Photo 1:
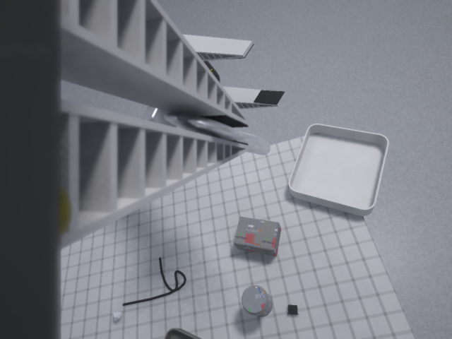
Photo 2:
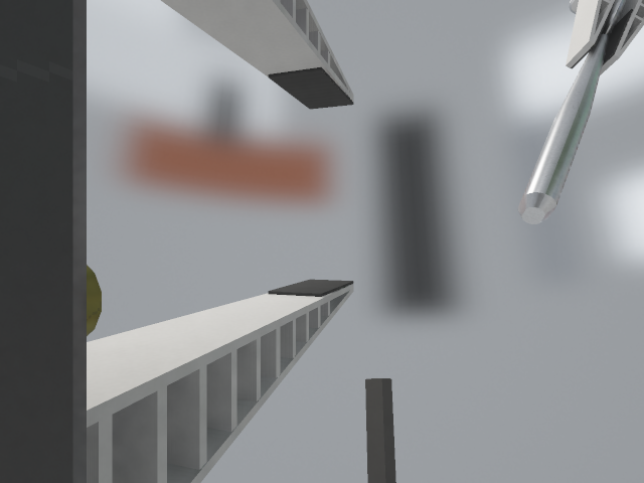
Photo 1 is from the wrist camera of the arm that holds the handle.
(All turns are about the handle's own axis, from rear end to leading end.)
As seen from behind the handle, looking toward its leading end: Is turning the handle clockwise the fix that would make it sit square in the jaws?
no
